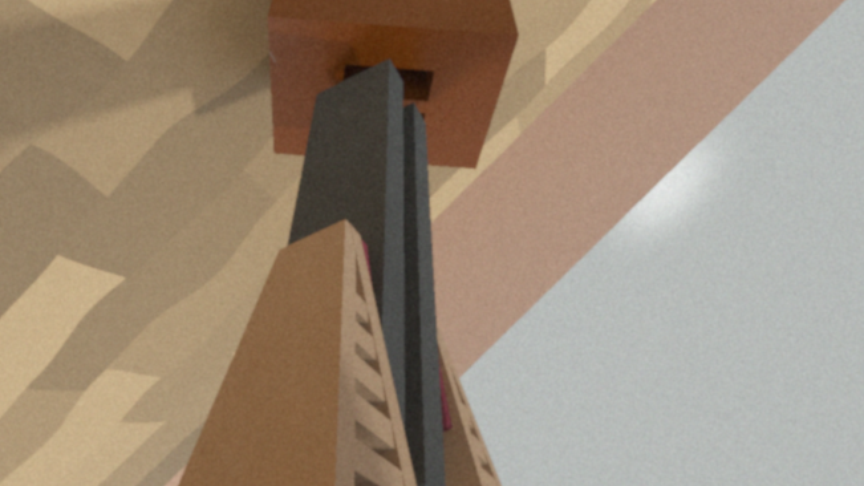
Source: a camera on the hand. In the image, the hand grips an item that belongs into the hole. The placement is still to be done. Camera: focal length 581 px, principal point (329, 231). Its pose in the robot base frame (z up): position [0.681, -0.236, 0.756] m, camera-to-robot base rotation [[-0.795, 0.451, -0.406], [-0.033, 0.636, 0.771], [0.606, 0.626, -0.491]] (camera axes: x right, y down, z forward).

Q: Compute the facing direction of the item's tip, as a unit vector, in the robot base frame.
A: [-0.67, 0.11, -0.73]
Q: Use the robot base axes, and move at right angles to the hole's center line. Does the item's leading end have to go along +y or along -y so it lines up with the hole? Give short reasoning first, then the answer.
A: Move right ≈ 2.5 mm, along [-0.75, -0.08, 0.66]
Move to the far side ≈ 2.8 mm, along [-0.05, 1.00, 0.05]
y: 2.5 × -0.08 + 2.8 × 1.0 = 2.6 mm
Final answer: +y
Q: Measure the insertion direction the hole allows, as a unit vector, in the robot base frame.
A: [-0.66, 0.00, -0.75]
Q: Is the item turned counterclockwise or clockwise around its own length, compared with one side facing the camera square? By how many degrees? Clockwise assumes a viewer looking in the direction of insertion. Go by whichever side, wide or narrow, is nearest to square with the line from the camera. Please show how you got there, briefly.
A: Across its tip, its midline runs from (341, 120) to (403, 91)
Square to the camera, that would run from (336, 104) to (407, 108)
So it's rolled about 31° counterclockwise
Final answer: Counterclockwise, 31°
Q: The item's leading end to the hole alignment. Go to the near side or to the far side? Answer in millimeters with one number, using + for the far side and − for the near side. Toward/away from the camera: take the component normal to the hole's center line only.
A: 2.8
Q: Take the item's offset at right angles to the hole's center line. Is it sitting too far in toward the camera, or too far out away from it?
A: Too far in toward the camera
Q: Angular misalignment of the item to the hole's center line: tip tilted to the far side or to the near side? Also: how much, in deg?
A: Far side, 6°
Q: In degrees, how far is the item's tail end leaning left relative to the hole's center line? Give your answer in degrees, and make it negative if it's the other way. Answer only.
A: 1
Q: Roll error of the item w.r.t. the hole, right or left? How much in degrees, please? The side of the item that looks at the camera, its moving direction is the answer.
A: Left, 34°
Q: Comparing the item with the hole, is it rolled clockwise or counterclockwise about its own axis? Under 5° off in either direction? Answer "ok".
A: Counterclockwise
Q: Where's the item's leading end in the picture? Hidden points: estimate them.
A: (371, 106)
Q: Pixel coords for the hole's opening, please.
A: (384, 104)
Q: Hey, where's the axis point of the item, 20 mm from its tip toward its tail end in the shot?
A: (368, 166)
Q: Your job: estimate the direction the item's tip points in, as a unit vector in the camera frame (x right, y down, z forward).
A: [0.09, -0.69, 0.71]
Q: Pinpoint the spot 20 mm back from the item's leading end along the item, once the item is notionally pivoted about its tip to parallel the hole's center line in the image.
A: (369, 174)
